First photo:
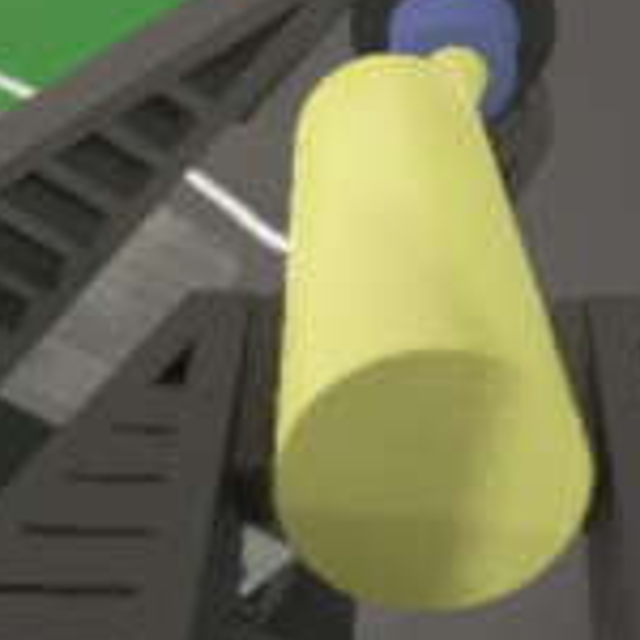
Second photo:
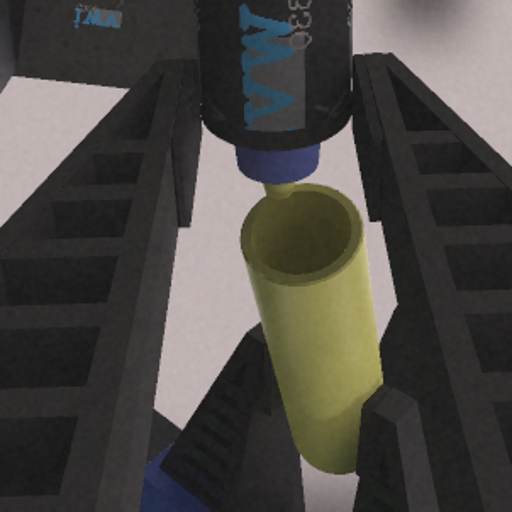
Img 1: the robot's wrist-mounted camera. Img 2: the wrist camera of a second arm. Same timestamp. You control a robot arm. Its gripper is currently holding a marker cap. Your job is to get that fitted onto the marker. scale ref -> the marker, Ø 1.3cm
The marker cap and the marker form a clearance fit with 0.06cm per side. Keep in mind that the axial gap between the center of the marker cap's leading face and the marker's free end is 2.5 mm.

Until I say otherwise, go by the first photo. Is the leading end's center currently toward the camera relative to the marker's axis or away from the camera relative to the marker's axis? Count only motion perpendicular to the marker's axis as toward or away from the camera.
away
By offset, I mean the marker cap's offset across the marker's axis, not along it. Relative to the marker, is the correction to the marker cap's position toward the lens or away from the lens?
Toward the lens
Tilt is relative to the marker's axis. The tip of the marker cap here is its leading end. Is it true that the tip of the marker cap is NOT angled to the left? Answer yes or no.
no
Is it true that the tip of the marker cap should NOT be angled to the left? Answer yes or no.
yes
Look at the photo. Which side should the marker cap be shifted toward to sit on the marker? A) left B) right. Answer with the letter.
B
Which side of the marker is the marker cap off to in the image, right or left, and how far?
Left, 6.1 mm
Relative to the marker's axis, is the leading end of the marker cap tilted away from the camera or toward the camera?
away
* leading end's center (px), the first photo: (389, 144)
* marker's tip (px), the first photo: (454, 107)
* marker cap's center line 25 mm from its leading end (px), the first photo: (404, 257)
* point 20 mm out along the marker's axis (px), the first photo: (457, 244)
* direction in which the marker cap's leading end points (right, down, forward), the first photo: [-0.04, -0.45, 0.89]
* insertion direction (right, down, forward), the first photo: [0.03, -0.68, 0.74]
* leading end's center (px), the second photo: (301, 230)
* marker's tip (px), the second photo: (279, 191)
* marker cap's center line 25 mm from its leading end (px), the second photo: (320, 329)
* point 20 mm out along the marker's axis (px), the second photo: (282, 300)
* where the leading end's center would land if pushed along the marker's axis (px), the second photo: (300, 215)
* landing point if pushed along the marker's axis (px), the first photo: (390, 129)
